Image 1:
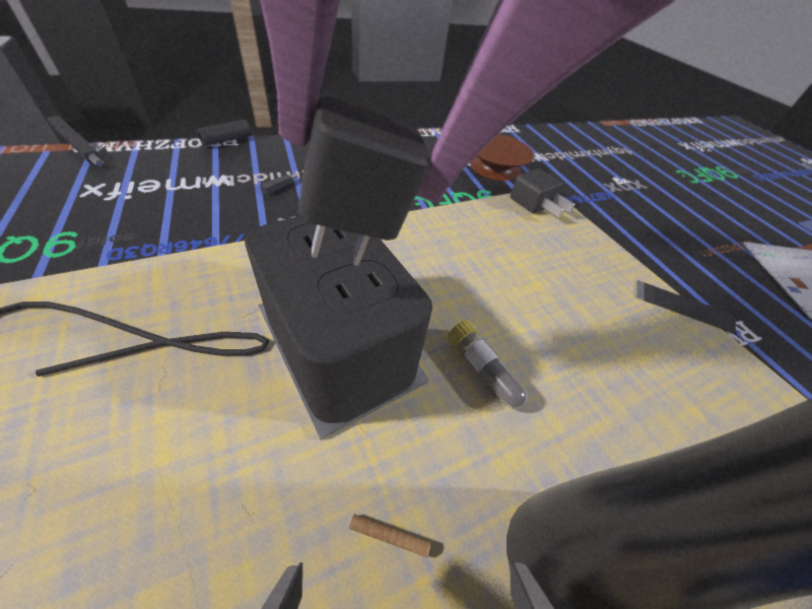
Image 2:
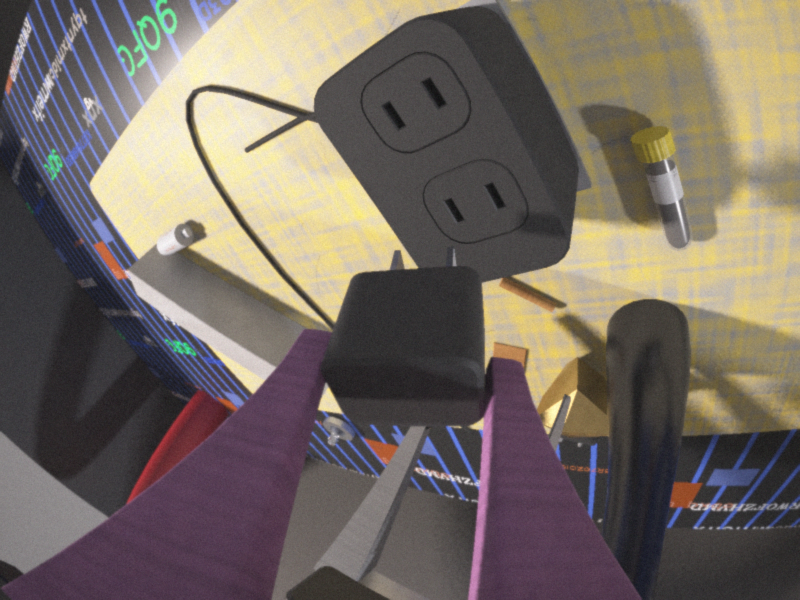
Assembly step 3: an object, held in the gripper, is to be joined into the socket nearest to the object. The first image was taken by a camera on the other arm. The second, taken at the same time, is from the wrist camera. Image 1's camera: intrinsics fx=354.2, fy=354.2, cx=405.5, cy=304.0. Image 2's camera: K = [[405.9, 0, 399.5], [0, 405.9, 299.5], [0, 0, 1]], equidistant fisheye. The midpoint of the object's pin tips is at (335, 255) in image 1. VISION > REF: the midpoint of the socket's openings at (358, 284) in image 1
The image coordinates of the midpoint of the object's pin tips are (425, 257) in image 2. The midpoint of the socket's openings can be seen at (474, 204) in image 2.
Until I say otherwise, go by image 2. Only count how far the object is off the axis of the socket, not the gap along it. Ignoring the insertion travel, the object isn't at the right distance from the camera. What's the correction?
Bring it closer to the camera.
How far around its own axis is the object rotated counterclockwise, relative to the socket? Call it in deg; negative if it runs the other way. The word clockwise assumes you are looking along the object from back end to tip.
-24
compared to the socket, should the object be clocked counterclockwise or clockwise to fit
counterclockwise
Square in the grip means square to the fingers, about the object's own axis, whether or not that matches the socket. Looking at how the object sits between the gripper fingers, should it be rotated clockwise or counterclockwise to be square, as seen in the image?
Clockwise
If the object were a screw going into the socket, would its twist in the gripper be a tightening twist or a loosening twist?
It would be a loosening twist of 15 degrees.
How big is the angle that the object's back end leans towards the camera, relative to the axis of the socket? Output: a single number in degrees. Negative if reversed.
9
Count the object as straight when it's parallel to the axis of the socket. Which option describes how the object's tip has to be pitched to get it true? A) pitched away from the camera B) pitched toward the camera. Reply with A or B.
B
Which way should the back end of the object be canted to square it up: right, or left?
It should be canted left.
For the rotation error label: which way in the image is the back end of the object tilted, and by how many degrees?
Right, 13°
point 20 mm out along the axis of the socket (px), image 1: (358, 240)
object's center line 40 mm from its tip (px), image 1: (375, 128)
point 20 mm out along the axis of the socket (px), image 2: (450, 247)
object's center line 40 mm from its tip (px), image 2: (404, 397)
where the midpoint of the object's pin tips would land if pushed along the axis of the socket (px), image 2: (449, 218)
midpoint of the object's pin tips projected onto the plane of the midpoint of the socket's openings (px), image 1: (337, 295)
